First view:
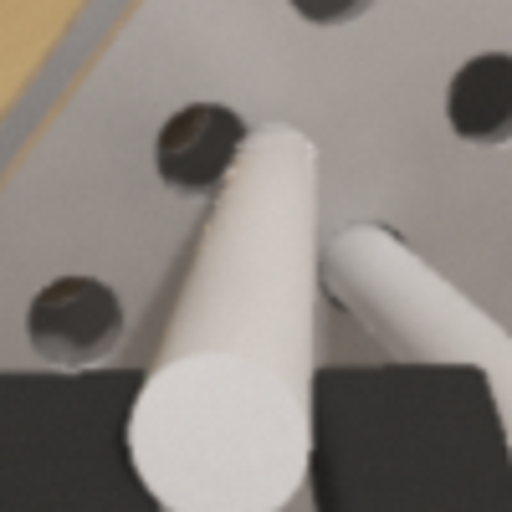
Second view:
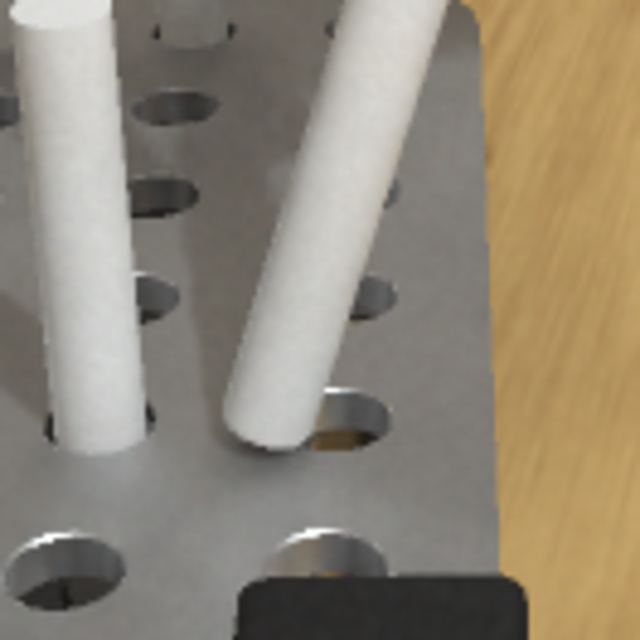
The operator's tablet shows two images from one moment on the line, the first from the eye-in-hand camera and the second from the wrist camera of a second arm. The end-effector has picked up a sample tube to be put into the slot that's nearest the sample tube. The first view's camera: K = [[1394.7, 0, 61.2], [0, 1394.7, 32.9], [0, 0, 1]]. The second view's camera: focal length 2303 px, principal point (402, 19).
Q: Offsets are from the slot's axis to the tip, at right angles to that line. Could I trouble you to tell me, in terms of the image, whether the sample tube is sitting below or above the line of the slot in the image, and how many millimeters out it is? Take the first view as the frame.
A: Below, 1.3 mm

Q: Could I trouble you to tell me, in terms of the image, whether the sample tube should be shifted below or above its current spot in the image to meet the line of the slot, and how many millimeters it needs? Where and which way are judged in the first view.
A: Above, 1.3 mm
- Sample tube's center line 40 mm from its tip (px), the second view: (380, 52)
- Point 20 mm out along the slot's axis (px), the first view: (254, 204)
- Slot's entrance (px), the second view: (337, 418)
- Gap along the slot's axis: 1.5 mm
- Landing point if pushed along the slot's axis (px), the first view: (271, 160)
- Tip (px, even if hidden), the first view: (275, 164)
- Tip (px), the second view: (265, 426)

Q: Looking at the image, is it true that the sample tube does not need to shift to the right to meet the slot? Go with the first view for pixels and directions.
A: Yes

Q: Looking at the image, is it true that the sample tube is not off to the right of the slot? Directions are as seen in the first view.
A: No
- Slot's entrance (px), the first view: (204, 152)
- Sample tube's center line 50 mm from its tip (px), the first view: (251, 282)
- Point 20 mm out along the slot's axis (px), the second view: (329, 242)
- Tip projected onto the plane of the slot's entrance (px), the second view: (265, 439)

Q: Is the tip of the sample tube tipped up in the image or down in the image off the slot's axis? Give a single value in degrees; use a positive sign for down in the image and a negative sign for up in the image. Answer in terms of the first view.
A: 5

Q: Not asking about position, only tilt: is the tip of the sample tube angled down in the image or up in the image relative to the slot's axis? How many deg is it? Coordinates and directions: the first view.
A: Down, 5°
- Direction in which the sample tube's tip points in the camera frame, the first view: [0.19, -0.08, 0.98]
